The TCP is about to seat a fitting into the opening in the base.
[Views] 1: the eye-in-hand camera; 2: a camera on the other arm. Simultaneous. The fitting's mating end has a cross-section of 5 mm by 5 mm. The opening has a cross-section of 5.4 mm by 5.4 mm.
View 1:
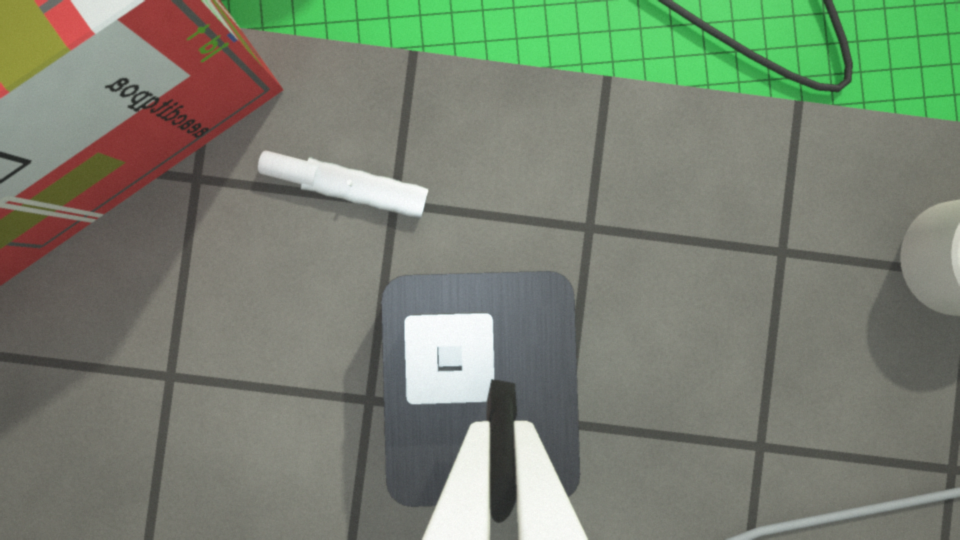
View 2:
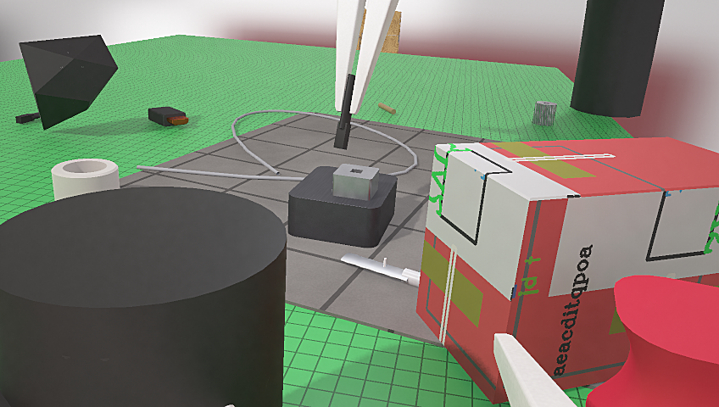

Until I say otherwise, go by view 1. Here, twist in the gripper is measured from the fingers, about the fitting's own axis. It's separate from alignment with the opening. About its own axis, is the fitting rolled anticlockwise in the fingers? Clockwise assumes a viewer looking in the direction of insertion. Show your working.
Across its tip, its midline runs from [488, 389] to [512, 393]
Square in the fingers, that would run from [488, 391] to [512, 391]
So it's rolled about 12° clockwise
So: No

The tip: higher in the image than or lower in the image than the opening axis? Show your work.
Tip at [500, 391], opening at [449, 358]
Gap along the axis ≈ 8.3 mm
Pushed straight in, it lands at [498, 385]
Its miss has a component of 26.6 px toward the bottom of the picture
Scale that way ≈ 4.65 px/mm
Offset = 26.6 / 4.65 = 5.7 mm
So: Lower

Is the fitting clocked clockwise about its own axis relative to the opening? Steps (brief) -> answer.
Across its tip, its midline runs from [488, 389] to [512, 393]
Matched to the opening, that would run from [488, 391] to [512, 391]
So it's rolled about 12° clockwise
So: Yes

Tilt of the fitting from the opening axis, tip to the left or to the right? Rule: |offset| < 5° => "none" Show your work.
Tip at [500, 391]
30 mm back along its center line: [502, 476]
If it were straight, that would be at [511, 421]
The difference has a component of 7.9 px to the left
At about 6.23 px/mm, that's 7.9 / 6.23 = 1.3 mm
Its rear end leans asin(1.3 / 30) = 2° that way, so its tip points to the right
So: none

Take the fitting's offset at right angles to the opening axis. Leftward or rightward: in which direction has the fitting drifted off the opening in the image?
Rightward

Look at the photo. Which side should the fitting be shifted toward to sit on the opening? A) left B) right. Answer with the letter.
A

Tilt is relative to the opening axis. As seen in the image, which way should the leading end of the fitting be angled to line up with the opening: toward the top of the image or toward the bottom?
bottom

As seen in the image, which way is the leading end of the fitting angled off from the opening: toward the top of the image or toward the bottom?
top

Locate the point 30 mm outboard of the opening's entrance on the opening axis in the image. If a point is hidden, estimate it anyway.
[446, 378]

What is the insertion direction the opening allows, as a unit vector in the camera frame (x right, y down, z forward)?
[-0.02, 0.02, 1.00]

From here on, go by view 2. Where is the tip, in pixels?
[340, 148]

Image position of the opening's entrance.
[356, 171]

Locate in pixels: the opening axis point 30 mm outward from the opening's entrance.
[360, 109]

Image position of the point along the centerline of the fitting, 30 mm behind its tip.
[351, 87]

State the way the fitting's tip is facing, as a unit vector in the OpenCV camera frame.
[-0.19, 0.98, 0.06]

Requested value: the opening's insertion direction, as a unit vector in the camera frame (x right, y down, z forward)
[-0.07, 0.93, 0.35]

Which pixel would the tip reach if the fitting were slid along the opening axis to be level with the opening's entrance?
[339, 164]

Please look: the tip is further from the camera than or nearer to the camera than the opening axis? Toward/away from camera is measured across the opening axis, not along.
Further

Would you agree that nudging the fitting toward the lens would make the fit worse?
No
